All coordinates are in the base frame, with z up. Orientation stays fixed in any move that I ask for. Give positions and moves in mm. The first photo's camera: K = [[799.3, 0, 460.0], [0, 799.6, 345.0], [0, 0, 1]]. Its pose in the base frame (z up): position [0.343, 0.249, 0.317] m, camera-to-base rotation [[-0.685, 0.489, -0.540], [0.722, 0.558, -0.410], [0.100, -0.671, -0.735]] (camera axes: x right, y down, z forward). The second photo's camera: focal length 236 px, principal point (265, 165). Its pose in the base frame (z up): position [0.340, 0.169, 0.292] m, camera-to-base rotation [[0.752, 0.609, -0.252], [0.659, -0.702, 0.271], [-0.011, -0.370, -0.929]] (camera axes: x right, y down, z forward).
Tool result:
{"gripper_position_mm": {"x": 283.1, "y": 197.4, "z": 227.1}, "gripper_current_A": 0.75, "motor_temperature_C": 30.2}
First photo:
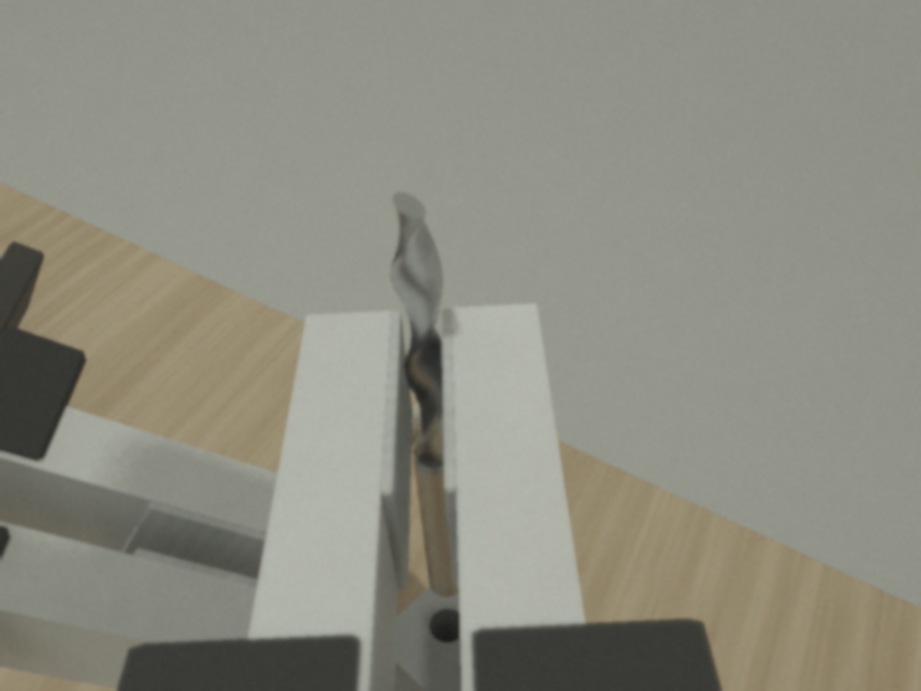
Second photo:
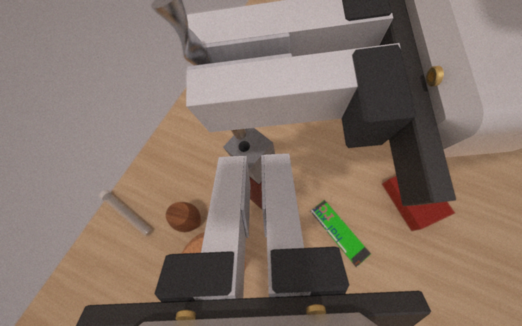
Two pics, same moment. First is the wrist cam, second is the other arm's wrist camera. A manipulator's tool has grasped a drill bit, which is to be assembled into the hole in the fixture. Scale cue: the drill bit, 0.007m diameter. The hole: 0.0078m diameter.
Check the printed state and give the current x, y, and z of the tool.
{"x": 283.1, "y": 197.4, "z": 227.1}

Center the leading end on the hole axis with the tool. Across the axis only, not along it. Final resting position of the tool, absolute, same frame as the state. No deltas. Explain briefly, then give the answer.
Now at {"x": 283.1, "y": 197.4, "z": 227.1}
Move by {"x": -1.0, "y": -1.1, "z": -0.1}
x: 283.1 - 1.0 = 282.1
y: 197.4 - 1.1 = 196.3
z: 227.1 - 0.1 = 227.0
So: {"x": 282.1, "y": 196.3, "z": 227.0}

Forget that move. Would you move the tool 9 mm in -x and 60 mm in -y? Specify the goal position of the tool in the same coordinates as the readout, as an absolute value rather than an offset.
{"x": 274.1, "y": 137.4, "z": 227.1}
